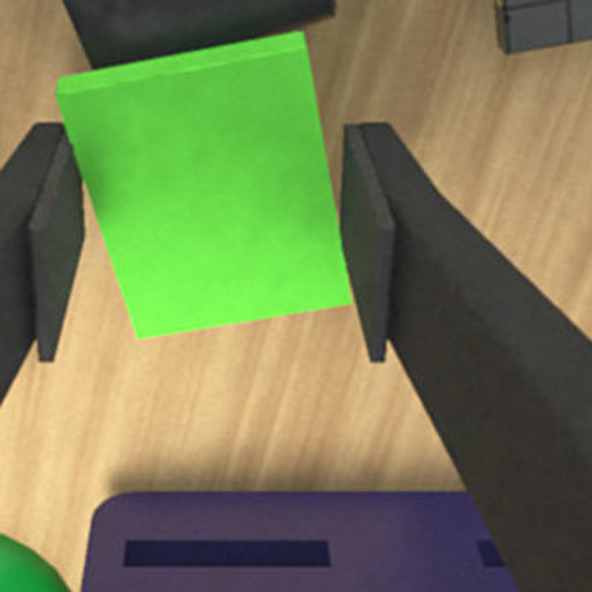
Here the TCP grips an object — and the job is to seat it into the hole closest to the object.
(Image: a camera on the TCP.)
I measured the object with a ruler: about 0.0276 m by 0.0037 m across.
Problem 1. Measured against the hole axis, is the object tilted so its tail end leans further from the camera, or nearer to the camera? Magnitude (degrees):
13° nearer
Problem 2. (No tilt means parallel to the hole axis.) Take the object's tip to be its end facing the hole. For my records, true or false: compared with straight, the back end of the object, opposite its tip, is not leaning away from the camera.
True
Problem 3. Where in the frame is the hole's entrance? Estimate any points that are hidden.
(226, 553)
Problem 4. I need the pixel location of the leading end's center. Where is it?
(243, 312)
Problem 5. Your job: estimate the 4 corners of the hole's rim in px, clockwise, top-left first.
(125, 539), (327, 539), (331, 567), (122, 567)
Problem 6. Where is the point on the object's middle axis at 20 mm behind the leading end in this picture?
(211, 189)
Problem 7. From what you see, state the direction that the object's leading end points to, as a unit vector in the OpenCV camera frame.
[0.20, 0.81, 0.54]
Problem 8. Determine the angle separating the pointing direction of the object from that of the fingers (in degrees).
78
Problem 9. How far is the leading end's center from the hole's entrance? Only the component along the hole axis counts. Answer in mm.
39.3 mm
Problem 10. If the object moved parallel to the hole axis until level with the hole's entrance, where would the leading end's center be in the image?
(240, 553)
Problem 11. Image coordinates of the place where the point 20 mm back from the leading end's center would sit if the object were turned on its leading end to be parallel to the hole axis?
(245, 168)
